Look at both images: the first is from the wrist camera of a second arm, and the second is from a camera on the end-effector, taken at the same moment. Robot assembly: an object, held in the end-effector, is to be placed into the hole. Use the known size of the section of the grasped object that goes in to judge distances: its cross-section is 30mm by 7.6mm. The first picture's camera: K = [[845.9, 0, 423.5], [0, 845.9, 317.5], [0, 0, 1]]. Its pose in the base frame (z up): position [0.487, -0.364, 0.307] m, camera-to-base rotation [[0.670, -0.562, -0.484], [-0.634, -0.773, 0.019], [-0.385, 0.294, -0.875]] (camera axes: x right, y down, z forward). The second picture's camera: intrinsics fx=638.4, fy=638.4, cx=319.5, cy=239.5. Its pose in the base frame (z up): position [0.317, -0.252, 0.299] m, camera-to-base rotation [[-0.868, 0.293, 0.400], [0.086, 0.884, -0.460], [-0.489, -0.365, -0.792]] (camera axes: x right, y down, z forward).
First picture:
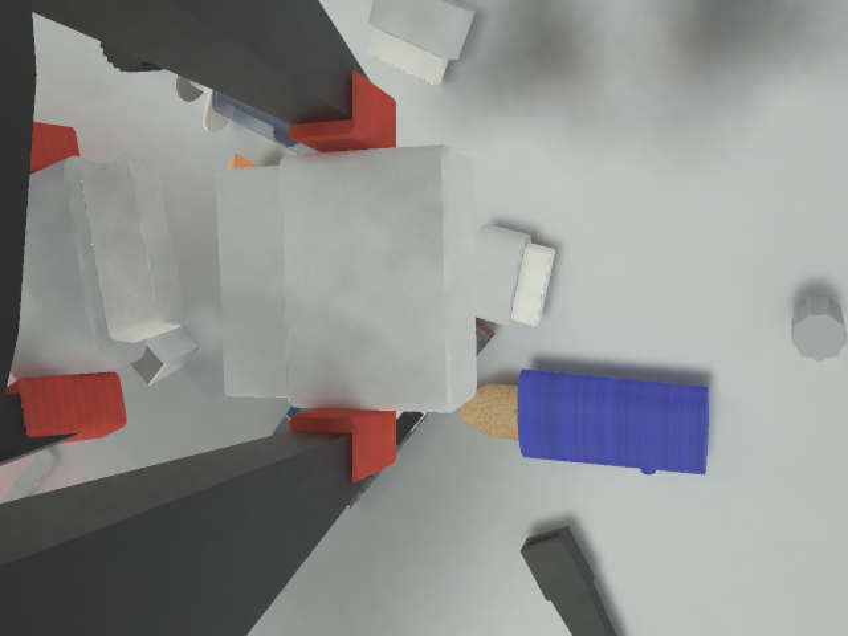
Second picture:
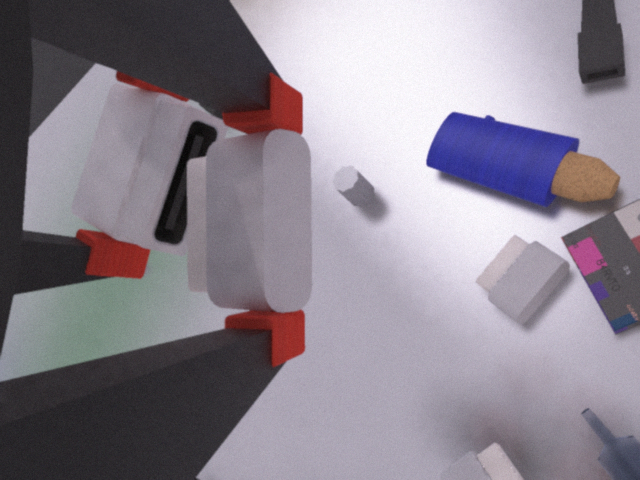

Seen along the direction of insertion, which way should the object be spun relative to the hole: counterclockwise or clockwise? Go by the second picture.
It should be spun clockwise.
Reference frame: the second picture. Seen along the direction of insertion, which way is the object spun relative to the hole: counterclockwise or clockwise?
It's spun counterclockwise.
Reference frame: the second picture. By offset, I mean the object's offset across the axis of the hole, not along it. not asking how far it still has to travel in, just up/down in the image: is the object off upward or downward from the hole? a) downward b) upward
a
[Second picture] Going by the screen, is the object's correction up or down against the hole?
The correction is up on the screen.
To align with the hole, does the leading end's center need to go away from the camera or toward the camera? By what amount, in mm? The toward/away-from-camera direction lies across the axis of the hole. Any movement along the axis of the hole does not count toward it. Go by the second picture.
away, 1.4 mm
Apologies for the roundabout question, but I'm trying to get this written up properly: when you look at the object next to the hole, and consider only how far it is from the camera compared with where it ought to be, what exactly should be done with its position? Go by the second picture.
Move it farther from the camera
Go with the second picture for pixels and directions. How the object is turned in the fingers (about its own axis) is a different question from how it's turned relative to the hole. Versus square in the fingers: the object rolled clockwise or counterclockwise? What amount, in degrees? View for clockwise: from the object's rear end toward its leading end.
0 degrees
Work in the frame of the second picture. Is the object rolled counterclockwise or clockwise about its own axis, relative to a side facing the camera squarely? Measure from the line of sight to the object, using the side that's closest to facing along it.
clockwise
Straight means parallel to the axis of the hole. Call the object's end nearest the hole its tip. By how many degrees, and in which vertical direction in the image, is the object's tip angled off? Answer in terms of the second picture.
17° down
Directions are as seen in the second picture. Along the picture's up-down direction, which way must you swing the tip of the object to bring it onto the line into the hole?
Upward
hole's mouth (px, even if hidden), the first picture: (241, 282)
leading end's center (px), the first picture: (158, 237)
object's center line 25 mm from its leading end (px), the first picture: (40, 283)
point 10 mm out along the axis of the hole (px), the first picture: (187, 282)
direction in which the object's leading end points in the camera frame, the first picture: [0.91, -0.29, -0.30]
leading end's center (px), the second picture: (200, 225)
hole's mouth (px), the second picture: (186, 183)
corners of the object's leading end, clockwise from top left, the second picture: (186, 158), (213, 161), (214, 290), (187, 292)
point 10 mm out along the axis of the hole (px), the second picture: (209, 192)
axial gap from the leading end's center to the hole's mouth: 13.8 mm
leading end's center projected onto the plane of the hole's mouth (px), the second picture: (169, 211)
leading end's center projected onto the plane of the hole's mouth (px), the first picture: (232, 235)
